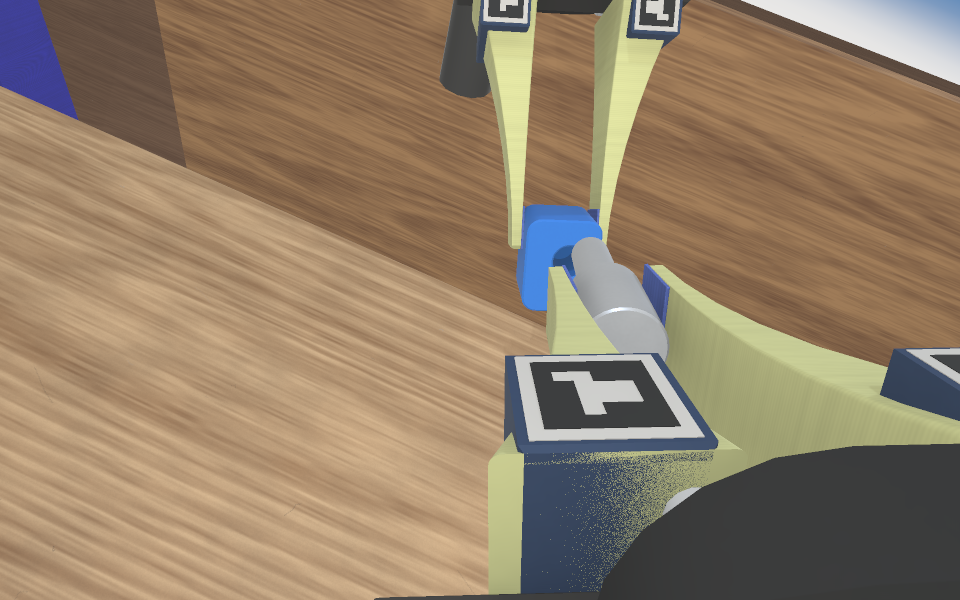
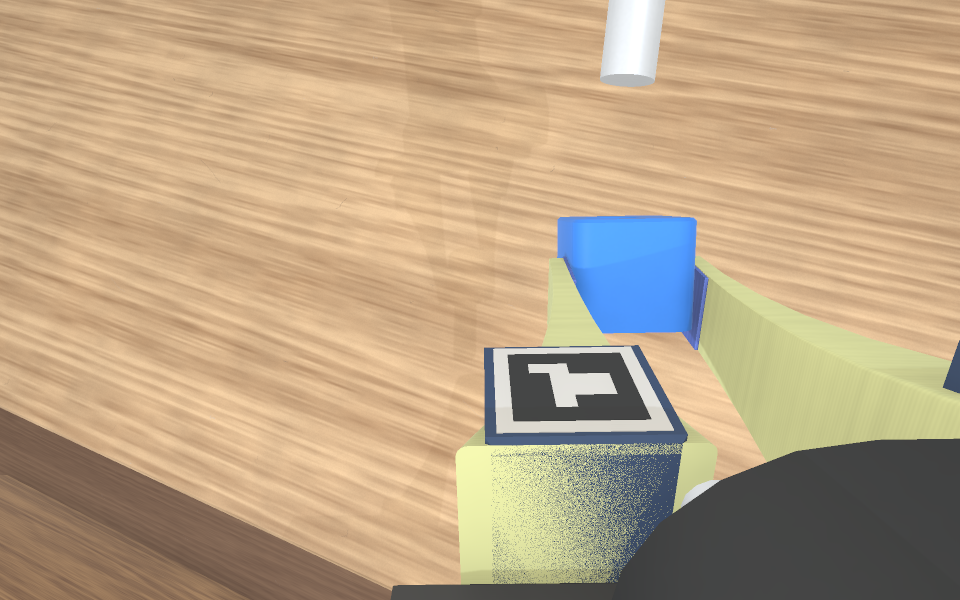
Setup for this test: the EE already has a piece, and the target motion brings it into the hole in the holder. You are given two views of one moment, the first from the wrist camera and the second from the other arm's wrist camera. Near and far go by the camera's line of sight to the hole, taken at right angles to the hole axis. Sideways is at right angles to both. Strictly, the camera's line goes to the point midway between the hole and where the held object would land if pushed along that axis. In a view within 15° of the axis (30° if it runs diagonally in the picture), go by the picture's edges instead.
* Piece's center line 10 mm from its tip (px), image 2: [633, 31]
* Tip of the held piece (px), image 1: [589, 254]
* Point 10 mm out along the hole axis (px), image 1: [574, 271]
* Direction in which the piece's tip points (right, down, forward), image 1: [0.08, -0.38, 0.92]
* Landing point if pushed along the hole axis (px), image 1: [573, 230]
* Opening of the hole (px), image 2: [611, 217]
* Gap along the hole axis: 3.0 cm
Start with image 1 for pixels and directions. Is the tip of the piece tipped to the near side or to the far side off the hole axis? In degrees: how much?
3° to the far side
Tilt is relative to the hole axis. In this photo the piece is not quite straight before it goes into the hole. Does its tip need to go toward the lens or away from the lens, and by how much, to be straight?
Toward the lens, 3°
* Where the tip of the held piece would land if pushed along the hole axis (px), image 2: [623, 218]
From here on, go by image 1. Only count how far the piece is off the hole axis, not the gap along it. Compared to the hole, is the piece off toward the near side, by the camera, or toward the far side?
Toward the near side, 10 mm.
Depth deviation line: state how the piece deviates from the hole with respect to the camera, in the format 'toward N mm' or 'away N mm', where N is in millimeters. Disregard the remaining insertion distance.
toward 10 mm
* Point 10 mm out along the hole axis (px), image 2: [612, 176]
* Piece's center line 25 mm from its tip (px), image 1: [599, 281]
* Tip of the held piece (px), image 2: [627, 80]
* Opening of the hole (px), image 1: [569, 262]
